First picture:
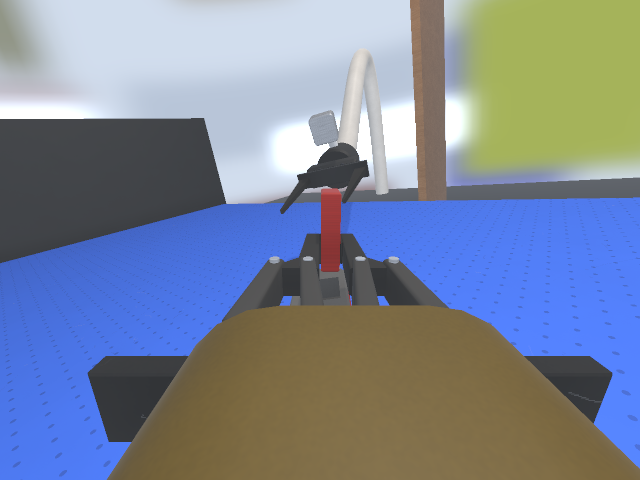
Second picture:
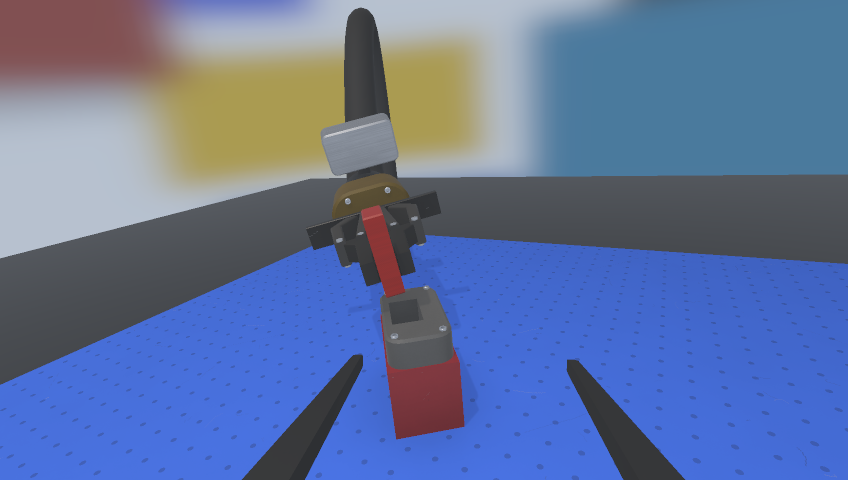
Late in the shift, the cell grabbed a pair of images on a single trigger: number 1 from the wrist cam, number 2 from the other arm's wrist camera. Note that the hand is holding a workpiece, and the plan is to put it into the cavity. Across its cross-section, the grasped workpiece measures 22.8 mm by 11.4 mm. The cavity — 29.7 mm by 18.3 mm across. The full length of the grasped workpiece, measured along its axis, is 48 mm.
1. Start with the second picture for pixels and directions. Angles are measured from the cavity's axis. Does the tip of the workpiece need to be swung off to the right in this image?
No.
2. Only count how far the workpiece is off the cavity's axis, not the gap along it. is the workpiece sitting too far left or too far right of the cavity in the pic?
too far left
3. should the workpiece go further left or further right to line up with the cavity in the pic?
further right
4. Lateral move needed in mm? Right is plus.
5 mm
